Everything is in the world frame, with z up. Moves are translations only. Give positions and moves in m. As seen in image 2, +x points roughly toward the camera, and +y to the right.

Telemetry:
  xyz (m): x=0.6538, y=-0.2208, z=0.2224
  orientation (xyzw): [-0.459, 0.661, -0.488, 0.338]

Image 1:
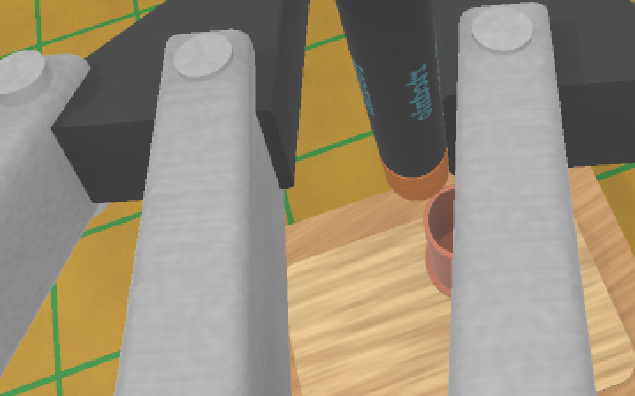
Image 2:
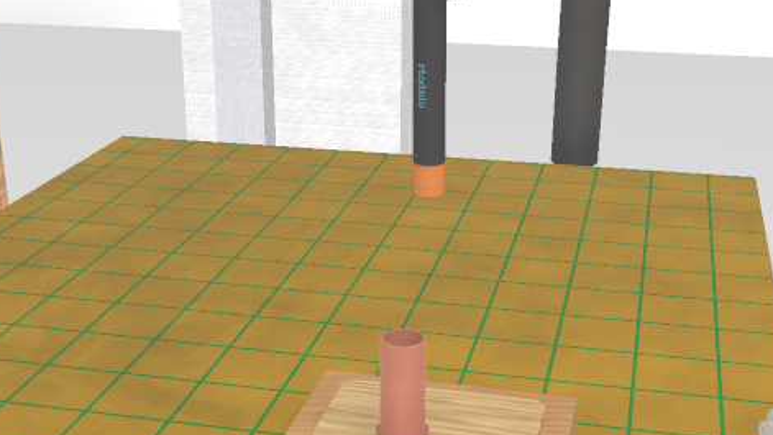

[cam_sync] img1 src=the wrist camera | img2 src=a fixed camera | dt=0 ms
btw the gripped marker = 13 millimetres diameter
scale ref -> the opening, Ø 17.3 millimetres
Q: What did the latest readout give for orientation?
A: [-0.459, 0.661, -0.488, 0.338]

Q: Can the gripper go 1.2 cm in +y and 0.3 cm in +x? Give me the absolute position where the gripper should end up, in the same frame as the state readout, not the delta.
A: x=0.6568, y=-0.2088, z=0.2224
